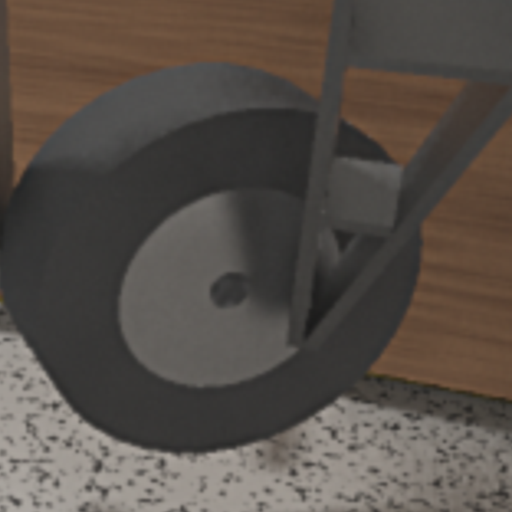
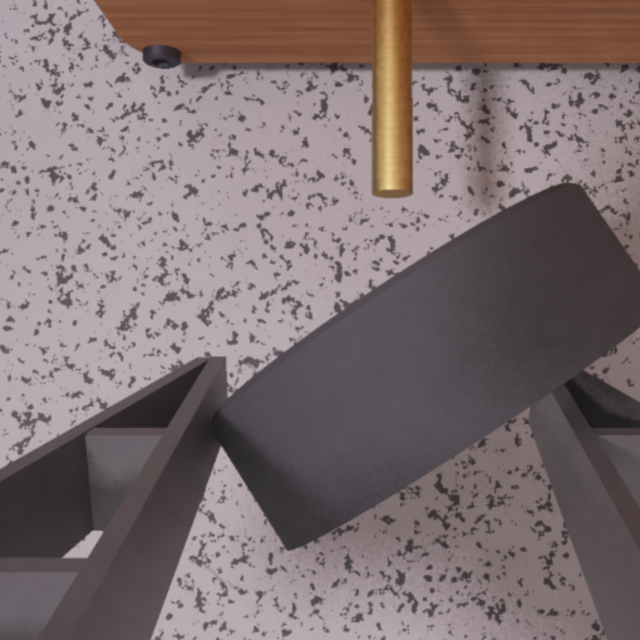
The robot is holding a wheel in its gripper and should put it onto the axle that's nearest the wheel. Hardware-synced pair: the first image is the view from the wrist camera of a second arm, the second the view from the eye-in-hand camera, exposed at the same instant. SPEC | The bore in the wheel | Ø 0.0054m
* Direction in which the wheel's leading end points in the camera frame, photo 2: [-0.55, -0.83, 0.10]
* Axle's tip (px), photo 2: (392, 193)

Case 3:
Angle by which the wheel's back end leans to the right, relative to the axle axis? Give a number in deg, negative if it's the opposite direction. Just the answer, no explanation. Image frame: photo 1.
32

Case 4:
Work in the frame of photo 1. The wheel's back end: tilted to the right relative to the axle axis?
Yes

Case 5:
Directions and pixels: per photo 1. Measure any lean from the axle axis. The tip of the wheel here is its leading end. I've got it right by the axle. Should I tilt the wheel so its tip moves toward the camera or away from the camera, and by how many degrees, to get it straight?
Tip toward the camera, 9°
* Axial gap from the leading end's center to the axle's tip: 13.9 mm
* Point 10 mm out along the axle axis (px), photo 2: (392, 275)
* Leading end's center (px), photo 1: (174, 232)
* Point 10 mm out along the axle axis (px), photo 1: (176, 238)
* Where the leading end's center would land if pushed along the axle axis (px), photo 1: (191, 191)
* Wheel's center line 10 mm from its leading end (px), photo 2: (440, 377)
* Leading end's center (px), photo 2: (393, 305)

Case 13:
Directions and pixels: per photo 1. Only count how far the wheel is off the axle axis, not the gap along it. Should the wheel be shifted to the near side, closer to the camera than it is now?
No
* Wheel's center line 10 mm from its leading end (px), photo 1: (206, 266)
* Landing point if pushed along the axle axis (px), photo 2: (393, 188)
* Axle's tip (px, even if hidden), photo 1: (188, 208)
